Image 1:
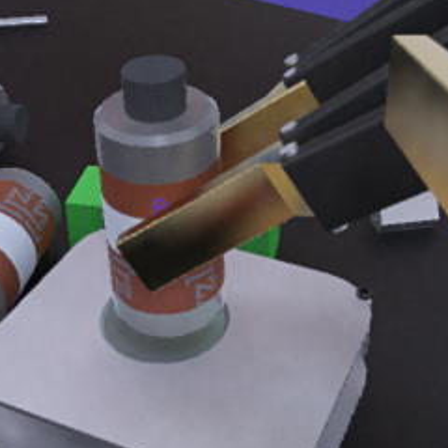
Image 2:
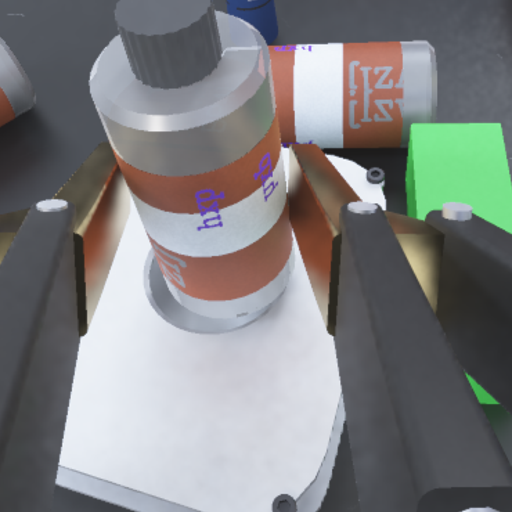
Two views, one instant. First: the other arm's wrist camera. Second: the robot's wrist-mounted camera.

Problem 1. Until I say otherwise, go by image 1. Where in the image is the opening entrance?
[164, 317]
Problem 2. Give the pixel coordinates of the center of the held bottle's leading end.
[170, 302]
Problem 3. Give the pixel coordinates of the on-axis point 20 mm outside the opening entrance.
[161, 265]
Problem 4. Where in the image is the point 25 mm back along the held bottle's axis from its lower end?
[165, 238]
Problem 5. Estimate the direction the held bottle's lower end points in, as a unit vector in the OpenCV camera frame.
[0.03, 0.88, 0.48]
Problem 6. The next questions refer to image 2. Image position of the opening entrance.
[216, 266]
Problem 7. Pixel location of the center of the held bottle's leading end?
[230, 264]
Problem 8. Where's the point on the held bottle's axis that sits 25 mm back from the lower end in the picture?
[215, 205]
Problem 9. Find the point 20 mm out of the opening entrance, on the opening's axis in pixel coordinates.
[204, 222]
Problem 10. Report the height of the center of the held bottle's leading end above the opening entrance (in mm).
2.5 mm
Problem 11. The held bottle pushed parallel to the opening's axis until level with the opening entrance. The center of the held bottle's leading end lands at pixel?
[231, 269]
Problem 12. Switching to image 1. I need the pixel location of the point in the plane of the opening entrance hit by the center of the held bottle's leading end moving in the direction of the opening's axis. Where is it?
[170, 308]
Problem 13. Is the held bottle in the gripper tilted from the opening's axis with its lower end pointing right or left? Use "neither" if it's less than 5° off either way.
neither
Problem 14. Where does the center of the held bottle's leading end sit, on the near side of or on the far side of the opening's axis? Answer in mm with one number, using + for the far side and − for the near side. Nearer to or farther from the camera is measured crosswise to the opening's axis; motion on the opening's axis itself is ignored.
3.8
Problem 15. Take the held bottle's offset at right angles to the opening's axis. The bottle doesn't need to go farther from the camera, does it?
No, it doesn't.
